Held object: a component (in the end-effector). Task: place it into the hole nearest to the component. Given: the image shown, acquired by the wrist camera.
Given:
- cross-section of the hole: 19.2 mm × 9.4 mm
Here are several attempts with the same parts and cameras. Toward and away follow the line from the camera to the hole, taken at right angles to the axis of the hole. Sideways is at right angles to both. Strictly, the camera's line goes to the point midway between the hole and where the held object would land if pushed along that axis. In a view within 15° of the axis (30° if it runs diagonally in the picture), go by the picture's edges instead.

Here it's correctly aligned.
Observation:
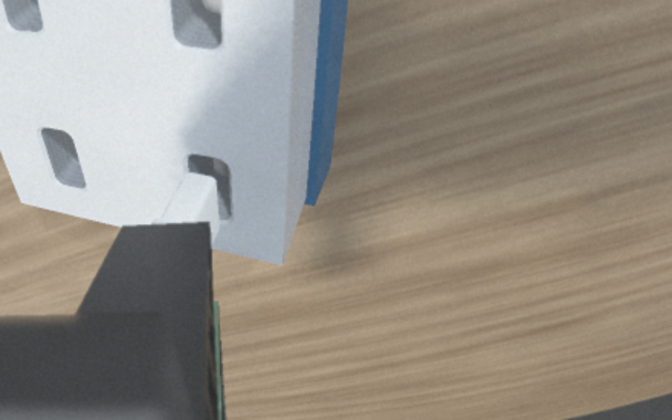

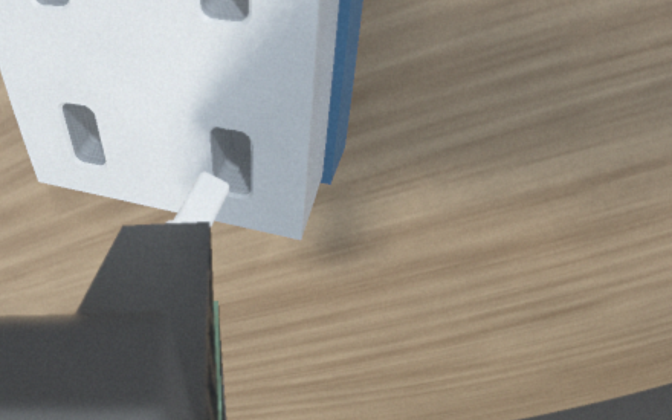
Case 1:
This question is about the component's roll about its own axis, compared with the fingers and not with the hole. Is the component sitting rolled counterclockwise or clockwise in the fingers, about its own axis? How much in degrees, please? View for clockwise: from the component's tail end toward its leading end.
23° clockwise
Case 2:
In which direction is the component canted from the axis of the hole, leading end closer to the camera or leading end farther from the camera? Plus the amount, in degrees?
3° closer
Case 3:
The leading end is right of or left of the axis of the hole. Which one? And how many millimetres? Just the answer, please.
1.4 mm left
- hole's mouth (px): (230, 164)

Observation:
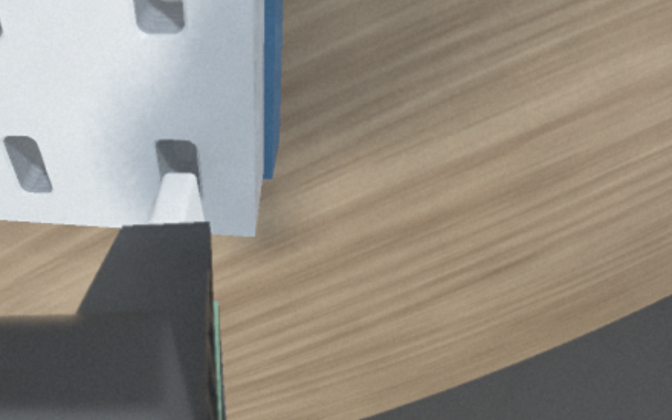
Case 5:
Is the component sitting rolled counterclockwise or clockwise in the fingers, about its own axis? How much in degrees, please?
4° counterclockwise
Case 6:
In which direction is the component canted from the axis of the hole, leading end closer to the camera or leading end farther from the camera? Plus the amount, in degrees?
0°
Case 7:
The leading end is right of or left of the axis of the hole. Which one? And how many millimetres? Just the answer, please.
3.0 mm right
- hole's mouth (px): (178, 174)

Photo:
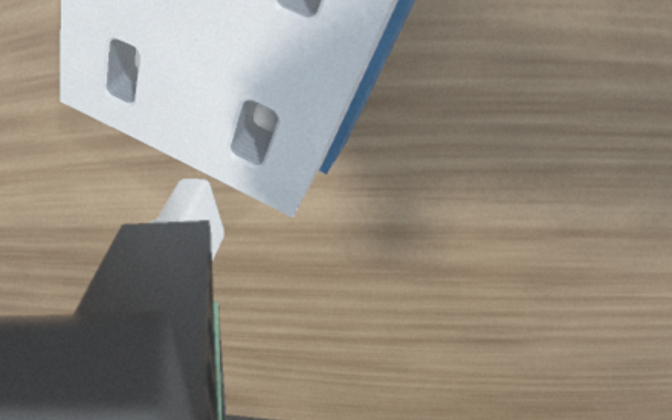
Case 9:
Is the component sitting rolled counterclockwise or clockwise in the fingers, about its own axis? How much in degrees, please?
12° counterclockwise
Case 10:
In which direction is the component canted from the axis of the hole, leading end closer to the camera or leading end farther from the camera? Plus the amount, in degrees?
5° farther
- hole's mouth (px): (251, 135)

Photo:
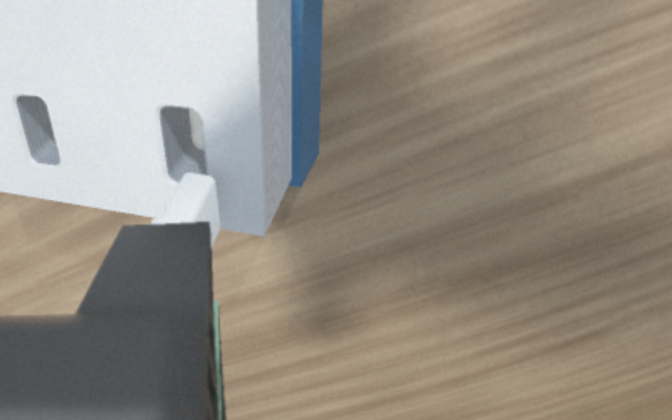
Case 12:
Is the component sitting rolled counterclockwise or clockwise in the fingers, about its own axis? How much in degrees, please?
2° counterclockwise
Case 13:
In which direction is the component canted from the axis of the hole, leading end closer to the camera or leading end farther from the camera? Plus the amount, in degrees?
7° closer
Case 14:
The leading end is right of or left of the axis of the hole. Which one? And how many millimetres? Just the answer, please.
10.2 mm right
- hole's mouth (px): (182, 149)

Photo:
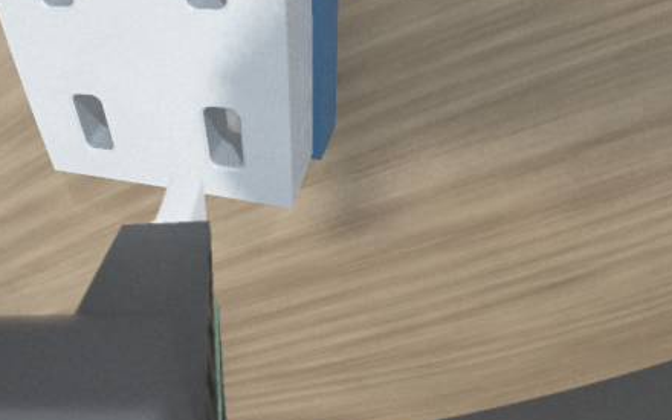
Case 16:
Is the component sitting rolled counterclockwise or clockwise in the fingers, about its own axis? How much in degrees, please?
0°
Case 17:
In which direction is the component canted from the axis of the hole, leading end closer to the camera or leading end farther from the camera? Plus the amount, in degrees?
5° farther
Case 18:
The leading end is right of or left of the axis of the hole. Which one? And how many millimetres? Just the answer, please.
0.2 mm right
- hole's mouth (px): (222, 140)

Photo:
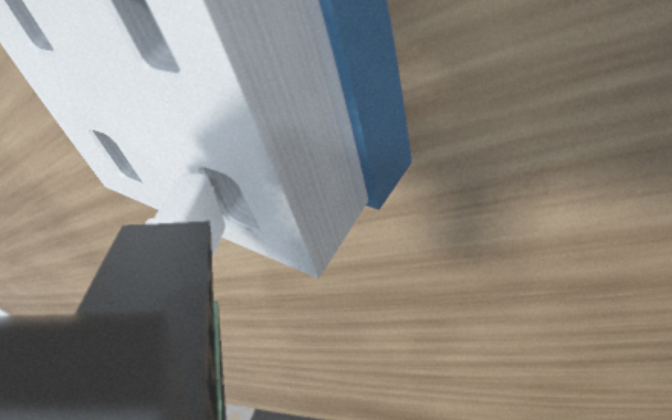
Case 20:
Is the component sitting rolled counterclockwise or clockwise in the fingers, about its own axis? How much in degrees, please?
13° counterclockwise
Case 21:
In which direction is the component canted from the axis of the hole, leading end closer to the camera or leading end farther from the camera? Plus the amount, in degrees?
20° farther
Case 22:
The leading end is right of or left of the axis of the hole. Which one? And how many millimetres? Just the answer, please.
4.7 mm left
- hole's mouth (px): (230, 201)

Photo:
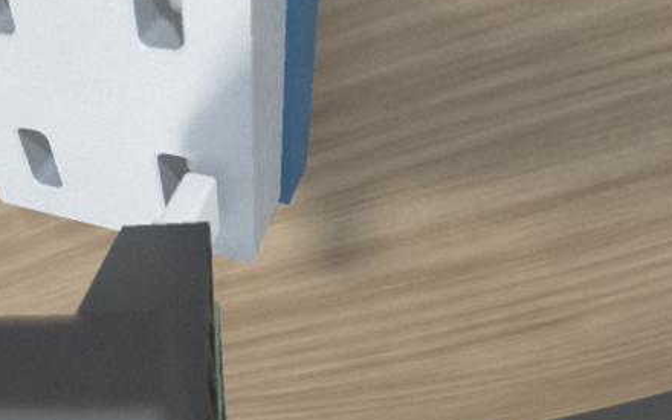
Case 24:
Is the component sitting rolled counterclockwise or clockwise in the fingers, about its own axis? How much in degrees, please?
0°
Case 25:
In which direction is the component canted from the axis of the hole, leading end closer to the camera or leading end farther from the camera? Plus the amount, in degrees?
0°
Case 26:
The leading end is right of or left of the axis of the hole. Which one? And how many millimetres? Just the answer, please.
6.1 mm right
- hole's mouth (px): (178, 189)
